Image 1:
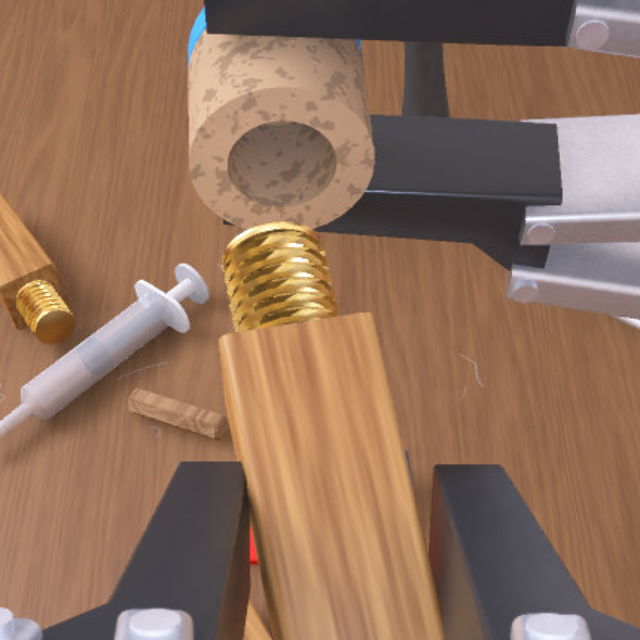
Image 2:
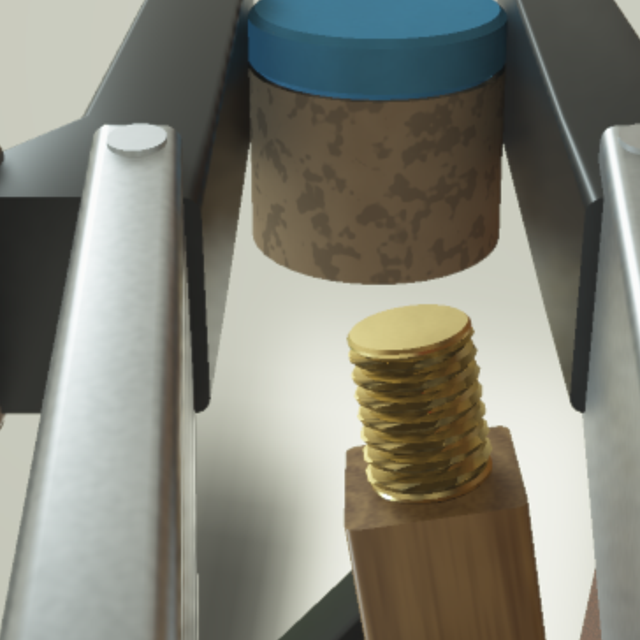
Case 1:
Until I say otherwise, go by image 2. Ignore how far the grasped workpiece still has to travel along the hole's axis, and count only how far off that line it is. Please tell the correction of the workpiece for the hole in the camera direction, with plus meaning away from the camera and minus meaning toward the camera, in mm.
-2 mm
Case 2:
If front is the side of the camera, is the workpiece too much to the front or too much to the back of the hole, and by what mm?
Too much to the back, 2 mm.
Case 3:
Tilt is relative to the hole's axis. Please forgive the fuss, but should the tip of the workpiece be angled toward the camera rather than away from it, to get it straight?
Yes
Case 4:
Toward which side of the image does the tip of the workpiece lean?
Left
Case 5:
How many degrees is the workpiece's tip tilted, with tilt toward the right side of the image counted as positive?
-9°
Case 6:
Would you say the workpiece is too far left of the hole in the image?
No
